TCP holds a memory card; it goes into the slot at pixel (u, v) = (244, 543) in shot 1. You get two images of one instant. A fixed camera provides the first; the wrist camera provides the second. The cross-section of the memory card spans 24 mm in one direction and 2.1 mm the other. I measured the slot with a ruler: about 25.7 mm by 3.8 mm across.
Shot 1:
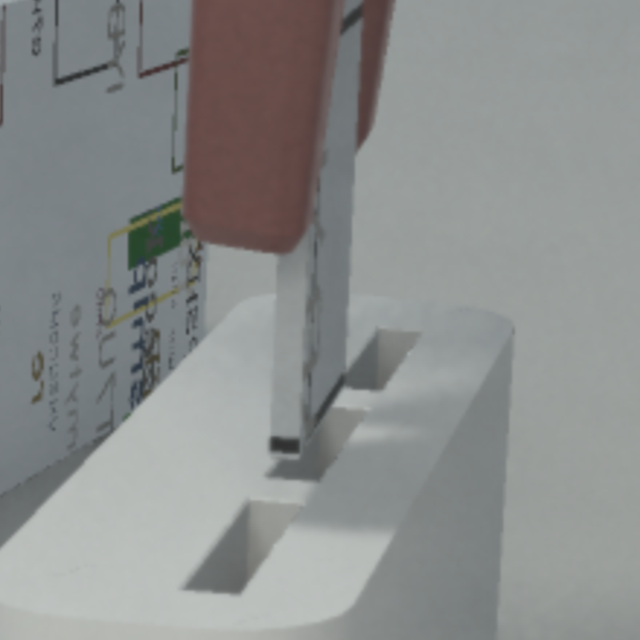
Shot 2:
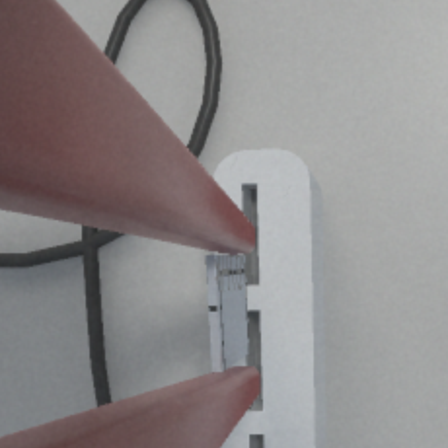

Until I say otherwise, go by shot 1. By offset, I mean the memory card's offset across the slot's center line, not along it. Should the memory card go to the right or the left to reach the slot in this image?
The left
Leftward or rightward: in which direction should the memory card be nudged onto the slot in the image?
Leftward
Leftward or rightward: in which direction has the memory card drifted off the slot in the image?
Rightward
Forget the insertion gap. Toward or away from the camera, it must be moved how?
Toward the camera
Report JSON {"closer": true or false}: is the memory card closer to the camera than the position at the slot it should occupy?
{"closer": false}
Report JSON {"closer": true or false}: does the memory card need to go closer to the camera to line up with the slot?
{"closer": true}
